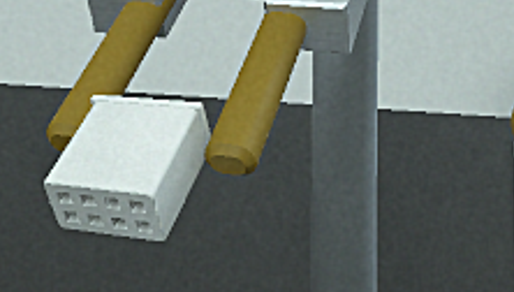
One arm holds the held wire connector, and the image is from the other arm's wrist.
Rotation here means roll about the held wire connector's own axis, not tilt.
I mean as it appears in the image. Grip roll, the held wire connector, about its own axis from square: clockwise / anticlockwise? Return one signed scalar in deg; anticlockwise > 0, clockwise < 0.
+4
